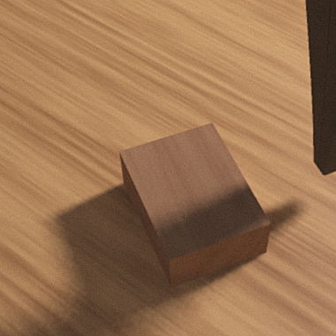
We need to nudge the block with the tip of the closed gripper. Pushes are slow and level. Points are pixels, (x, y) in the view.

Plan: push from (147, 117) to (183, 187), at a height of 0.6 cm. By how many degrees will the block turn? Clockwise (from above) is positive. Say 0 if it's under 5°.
0

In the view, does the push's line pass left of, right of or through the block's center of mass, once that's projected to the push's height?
Through it

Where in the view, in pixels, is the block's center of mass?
(192, 201)
